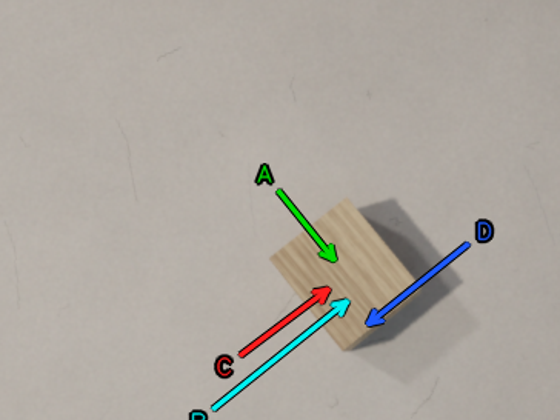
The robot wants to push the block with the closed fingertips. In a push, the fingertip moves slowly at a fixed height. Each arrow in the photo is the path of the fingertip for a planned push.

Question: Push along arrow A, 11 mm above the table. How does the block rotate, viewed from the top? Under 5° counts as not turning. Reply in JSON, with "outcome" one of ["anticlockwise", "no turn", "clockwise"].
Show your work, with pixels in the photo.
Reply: The push goes from (279, 191) to (333, 259).
In the photo, it goes mostly down.
The center of mass is at (347, 276).
The push's line passes through the center of mass.
Pushing down, through the center of mass, slides it with almost no turn.
Answer: {"outcome": "no turn"}
